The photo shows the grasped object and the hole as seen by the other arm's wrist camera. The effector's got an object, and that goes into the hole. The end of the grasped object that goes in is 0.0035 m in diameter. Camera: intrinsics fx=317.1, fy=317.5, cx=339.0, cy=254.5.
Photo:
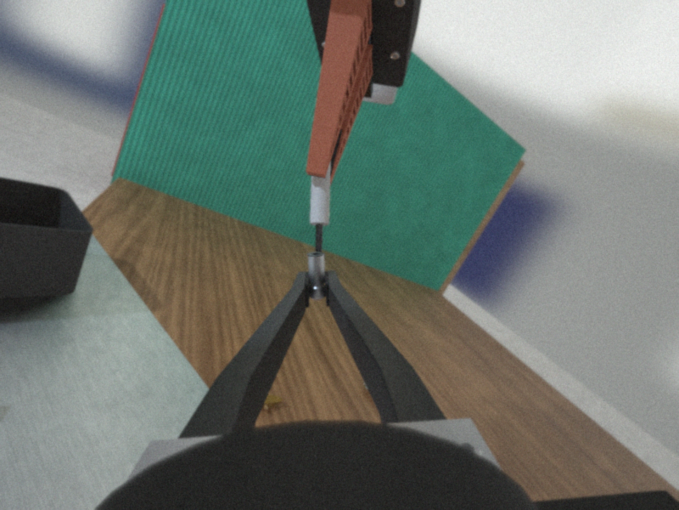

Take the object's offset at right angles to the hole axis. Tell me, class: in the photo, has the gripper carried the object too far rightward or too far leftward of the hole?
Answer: It has carried it too far rightward.

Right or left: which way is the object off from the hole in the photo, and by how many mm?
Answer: Right, 1.4 mm

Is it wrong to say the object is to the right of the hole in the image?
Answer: No

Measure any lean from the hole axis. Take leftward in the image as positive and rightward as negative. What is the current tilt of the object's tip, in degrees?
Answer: 4°

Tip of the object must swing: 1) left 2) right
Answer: 2

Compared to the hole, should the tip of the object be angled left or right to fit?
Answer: Right.

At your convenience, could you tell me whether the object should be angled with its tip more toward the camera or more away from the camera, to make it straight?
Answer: Away

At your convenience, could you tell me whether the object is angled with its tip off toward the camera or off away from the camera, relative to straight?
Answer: Toward

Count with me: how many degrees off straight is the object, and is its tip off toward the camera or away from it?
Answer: 20 degrees, toward the camera.
